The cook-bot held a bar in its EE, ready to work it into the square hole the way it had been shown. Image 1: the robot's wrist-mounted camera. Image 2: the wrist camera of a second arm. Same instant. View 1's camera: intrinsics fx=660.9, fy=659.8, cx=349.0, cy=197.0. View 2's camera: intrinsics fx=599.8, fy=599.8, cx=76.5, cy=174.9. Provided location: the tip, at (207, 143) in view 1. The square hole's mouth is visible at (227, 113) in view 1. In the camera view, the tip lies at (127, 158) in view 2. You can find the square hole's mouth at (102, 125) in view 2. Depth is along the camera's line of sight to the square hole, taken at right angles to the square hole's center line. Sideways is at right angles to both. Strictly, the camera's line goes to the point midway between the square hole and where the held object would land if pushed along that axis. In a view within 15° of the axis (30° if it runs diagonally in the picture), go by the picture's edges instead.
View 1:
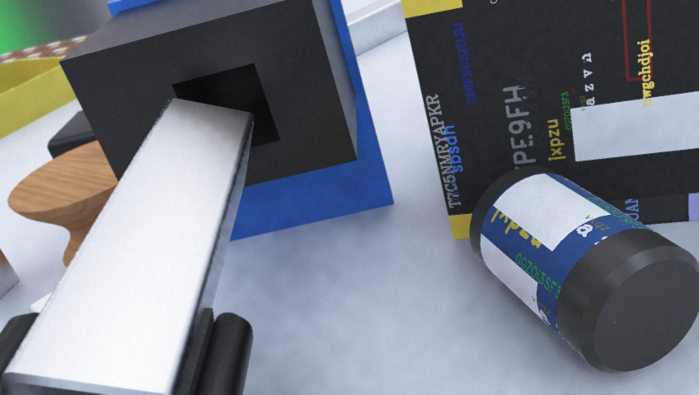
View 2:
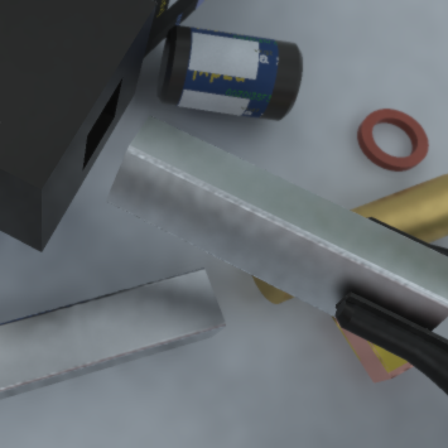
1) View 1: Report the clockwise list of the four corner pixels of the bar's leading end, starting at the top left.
(167, 96), (255, 113), (244, 187), (161, 172)

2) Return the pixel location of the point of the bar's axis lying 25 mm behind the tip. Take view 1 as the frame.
(185, 197)

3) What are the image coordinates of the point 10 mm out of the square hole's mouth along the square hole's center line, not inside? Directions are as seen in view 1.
(220, 129)

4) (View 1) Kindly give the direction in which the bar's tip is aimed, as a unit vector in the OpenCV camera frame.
[-0.01, -0.50, 0.86]

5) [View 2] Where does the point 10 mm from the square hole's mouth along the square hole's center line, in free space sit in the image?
(134, 141)

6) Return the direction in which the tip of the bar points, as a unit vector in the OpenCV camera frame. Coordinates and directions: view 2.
[-0.88, -0.44, 0.15]

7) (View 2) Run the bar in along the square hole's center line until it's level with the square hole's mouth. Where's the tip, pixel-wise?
(94, 141)

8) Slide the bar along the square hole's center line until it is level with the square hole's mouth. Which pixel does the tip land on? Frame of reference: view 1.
(215, 126)

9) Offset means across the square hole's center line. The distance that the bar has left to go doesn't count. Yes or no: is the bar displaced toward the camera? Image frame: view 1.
No

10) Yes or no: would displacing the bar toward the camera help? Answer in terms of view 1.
Yes

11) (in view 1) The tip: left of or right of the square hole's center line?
Left

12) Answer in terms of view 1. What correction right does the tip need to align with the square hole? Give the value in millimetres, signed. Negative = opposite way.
1.5

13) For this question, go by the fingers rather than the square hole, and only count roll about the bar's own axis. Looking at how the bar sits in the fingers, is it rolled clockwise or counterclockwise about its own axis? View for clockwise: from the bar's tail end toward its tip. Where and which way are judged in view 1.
Clockwise

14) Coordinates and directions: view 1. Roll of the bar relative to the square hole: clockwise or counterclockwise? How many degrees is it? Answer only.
27° clockwise
